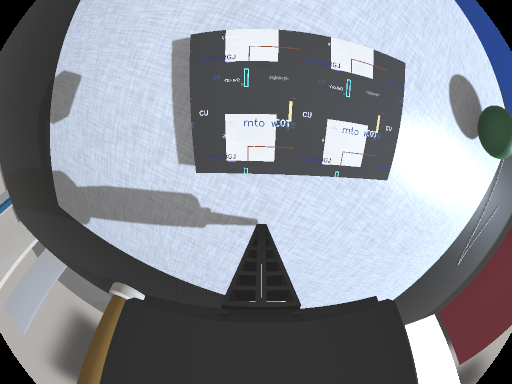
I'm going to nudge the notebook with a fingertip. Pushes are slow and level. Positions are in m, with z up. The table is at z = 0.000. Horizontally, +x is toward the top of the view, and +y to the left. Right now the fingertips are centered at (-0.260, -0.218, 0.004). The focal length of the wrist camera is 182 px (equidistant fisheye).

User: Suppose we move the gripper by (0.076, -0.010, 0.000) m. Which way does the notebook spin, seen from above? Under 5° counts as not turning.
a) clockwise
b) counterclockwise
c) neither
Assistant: a
